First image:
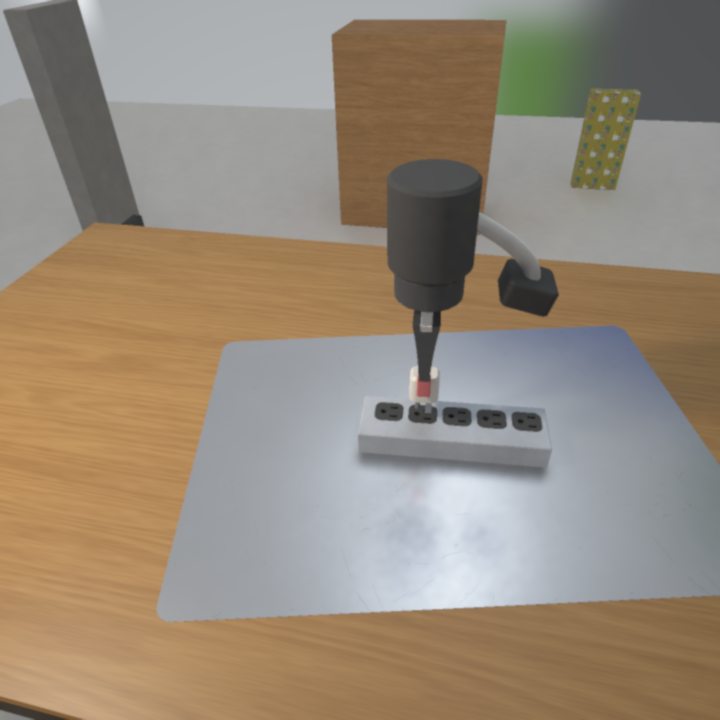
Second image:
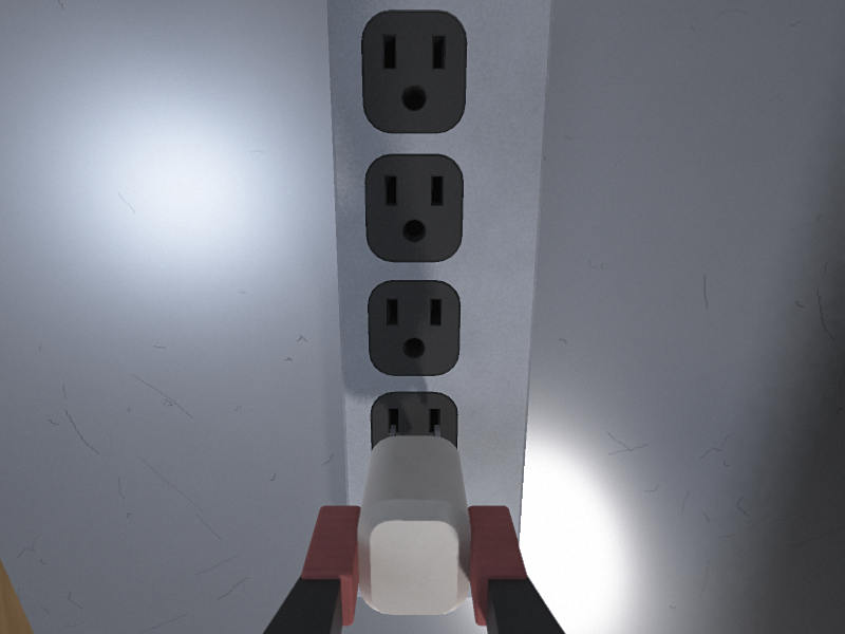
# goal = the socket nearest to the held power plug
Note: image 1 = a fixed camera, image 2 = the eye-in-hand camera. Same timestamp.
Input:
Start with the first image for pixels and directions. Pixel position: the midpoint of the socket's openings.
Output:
(422, 413)
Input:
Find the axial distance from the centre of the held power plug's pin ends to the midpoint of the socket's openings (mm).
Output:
8.6 mm
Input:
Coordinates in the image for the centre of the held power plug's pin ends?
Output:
(423, 408)
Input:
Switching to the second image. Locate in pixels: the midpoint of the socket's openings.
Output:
(414, 435)
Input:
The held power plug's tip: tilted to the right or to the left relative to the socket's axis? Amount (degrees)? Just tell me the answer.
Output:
0.0 degrees
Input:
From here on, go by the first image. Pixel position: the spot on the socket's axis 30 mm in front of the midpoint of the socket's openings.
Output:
(424, 392)
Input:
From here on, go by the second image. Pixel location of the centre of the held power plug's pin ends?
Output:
(415, 449)
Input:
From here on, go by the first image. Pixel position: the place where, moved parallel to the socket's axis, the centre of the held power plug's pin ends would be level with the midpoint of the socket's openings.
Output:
(422, 414)
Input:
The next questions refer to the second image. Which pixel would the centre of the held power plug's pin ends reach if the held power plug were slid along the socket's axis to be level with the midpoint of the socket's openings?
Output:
(415, 435)
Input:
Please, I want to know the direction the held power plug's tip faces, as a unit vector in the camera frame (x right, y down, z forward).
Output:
[0.01, -0.25, 0.97]
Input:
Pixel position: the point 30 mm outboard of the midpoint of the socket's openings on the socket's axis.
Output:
(413, 492)
